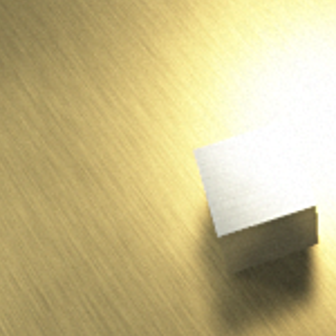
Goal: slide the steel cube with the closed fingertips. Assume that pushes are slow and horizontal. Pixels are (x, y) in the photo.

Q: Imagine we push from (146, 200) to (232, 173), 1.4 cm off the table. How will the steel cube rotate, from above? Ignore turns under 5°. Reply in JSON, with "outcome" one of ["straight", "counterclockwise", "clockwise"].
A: {"outcome": "clockwise"}

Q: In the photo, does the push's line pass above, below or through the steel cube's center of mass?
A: Above it

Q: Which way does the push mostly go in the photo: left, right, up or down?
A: right
